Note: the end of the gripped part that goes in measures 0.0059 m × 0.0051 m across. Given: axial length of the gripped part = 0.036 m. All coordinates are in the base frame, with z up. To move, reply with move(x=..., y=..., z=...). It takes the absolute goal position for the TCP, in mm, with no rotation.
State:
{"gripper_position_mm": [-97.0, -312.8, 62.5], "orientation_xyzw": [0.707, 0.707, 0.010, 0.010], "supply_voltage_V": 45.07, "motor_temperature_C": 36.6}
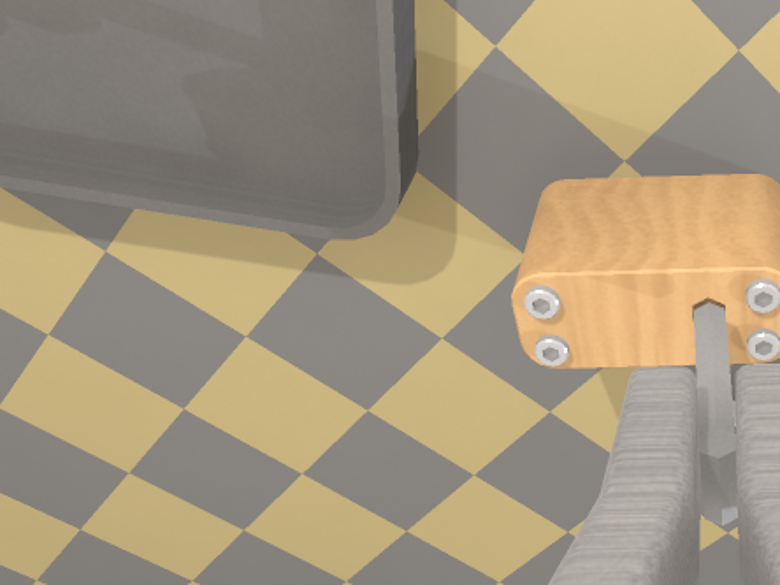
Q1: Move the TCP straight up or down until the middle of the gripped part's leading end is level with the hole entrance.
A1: move(x=-97.0, y=-312.8, z=58.1)
